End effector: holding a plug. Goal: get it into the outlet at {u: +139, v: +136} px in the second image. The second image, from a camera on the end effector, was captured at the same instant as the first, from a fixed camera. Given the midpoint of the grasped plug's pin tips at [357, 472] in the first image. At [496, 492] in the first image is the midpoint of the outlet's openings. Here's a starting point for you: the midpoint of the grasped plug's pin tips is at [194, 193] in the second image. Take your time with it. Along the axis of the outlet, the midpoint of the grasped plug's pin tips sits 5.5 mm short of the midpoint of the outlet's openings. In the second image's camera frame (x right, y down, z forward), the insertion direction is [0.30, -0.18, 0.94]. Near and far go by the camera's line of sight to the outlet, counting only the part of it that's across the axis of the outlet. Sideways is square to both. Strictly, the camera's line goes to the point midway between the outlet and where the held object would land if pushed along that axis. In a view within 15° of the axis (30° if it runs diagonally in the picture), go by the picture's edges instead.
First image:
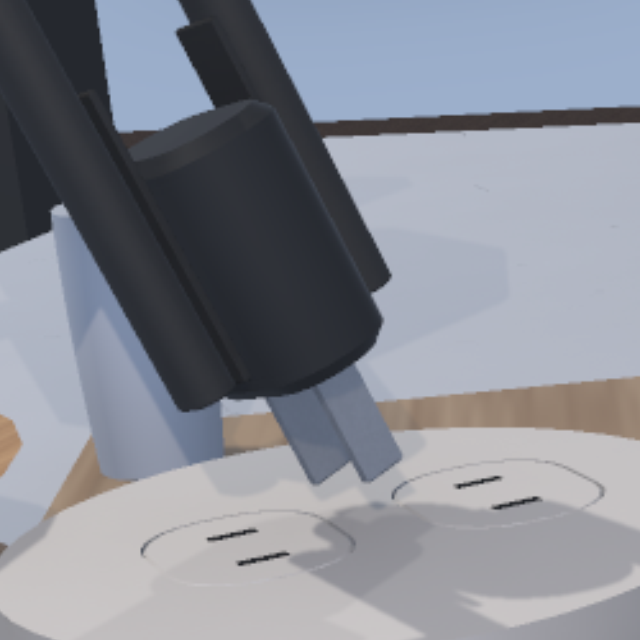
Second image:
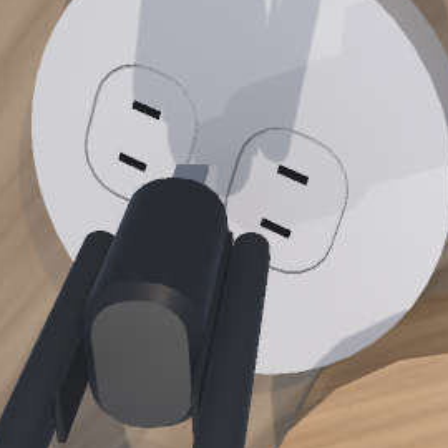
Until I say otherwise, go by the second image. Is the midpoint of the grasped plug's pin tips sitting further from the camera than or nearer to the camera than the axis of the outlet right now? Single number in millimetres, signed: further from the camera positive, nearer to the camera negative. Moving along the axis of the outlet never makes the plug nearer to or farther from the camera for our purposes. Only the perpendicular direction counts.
-7.7
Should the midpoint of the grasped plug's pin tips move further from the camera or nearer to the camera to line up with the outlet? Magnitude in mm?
further, 7.7 mm
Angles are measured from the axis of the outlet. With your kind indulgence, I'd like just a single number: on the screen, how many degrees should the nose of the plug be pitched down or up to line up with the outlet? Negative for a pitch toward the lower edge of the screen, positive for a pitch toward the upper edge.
-19°
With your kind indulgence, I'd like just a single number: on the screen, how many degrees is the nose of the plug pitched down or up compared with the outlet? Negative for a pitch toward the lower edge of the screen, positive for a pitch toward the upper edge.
+19°
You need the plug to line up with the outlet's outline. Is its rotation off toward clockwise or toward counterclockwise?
It's off toward counterclockwise.
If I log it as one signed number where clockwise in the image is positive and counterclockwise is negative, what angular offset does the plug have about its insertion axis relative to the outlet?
-16°
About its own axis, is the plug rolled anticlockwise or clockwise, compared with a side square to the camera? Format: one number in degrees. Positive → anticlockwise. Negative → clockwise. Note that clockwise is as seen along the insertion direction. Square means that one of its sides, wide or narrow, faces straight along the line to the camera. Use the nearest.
17
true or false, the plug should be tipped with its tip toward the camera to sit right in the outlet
true
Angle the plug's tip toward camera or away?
toward
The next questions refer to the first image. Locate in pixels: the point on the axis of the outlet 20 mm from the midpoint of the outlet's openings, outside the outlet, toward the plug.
[482, 344]
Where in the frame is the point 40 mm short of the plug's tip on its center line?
[211, 198]
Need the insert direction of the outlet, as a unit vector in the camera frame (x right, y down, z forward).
[0.10, 0.92, 0.37]
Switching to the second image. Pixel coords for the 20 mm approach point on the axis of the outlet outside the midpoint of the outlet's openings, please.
[85, 166]
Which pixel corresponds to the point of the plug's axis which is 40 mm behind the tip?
[154, 327]
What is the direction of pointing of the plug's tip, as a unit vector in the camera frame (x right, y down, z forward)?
[0.00, -0.38, 0.93]
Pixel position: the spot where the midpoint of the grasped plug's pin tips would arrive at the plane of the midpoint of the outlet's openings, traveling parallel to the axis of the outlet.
[206, 184]
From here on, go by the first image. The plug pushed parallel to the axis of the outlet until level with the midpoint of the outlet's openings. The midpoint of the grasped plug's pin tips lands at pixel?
[362, 513]
